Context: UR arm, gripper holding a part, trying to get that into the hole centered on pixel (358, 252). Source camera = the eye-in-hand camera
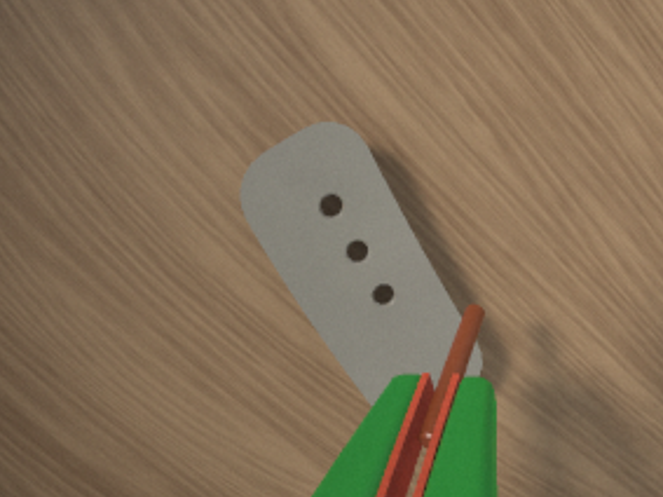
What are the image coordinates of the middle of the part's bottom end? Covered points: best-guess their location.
[475, 310]
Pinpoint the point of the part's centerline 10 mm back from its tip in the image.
[465, 339]
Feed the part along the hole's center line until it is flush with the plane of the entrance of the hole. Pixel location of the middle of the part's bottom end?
[459, 290]
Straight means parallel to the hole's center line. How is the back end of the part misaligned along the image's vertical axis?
Tilted down
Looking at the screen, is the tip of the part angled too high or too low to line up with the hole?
Too high
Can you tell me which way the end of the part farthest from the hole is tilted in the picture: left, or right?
Left
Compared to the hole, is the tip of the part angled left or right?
Right.
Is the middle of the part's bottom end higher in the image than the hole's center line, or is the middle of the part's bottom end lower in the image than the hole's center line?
lower
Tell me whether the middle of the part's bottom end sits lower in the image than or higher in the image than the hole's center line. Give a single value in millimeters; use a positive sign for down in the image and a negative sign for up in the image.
13.7
